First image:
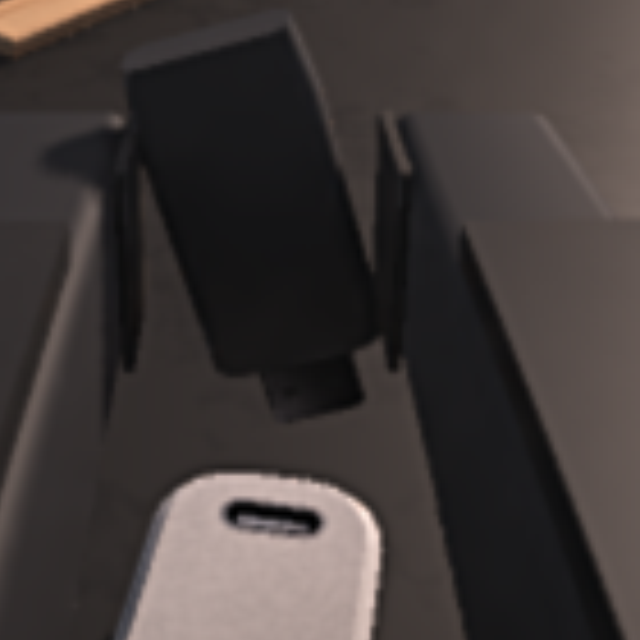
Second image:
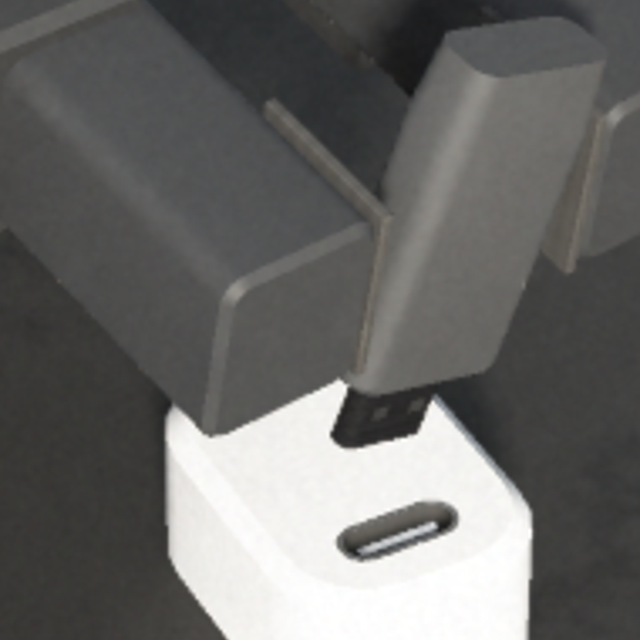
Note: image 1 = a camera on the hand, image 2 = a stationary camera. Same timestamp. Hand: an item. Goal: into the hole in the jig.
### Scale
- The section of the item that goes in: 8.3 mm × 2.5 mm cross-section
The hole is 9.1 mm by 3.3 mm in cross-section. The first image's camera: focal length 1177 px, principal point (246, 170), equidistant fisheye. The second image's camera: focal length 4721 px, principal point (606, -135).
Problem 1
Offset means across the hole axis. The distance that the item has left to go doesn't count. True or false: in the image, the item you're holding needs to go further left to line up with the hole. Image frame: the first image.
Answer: True
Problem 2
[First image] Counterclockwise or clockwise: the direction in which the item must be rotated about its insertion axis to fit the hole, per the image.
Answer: clockwise
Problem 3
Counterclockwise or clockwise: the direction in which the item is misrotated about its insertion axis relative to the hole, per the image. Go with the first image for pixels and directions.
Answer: counterclockwise
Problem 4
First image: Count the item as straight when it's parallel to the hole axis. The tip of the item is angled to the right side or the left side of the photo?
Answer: It is angled to the right side.
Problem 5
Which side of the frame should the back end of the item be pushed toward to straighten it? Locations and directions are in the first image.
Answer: Right
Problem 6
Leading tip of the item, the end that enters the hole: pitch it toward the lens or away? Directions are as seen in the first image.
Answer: Away
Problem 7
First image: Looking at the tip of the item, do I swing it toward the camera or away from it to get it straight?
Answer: Away
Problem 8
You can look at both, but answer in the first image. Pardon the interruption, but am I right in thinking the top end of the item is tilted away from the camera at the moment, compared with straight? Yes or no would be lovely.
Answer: Yes
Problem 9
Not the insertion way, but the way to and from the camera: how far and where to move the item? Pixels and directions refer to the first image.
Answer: 1.8 mm closer to the camera
